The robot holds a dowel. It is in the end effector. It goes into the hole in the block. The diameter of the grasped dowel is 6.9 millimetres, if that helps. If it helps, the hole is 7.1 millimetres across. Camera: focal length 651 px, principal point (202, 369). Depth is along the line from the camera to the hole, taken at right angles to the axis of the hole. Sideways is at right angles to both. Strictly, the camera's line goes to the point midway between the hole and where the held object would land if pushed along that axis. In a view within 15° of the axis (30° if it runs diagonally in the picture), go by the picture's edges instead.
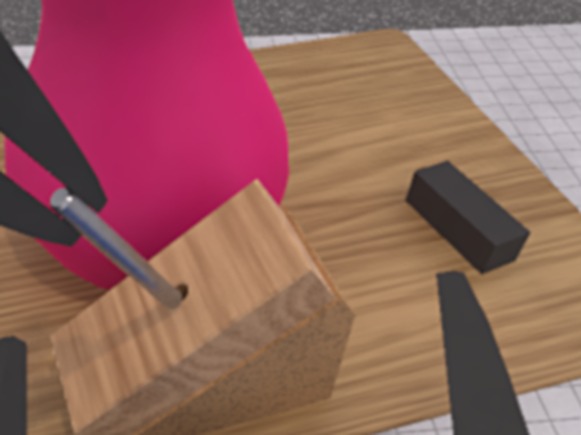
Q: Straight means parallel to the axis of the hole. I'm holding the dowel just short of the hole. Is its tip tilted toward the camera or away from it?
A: Away from the camera.
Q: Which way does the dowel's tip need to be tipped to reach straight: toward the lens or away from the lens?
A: Toward the lens, by 5°.
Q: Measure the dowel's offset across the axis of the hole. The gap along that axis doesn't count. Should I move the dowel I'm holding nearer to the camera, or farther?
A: I should move it farther.
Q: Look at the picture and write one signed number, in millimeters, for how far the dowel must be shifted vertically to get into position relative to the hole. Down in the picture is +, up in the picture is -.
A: -3.3 mm
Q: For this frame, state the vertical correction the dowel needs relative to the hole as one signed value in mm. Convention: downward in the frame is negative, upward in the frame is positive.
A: +3.3 mm
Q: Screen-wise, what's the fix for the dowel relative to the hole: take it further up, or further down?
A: Take it further up on the screen.
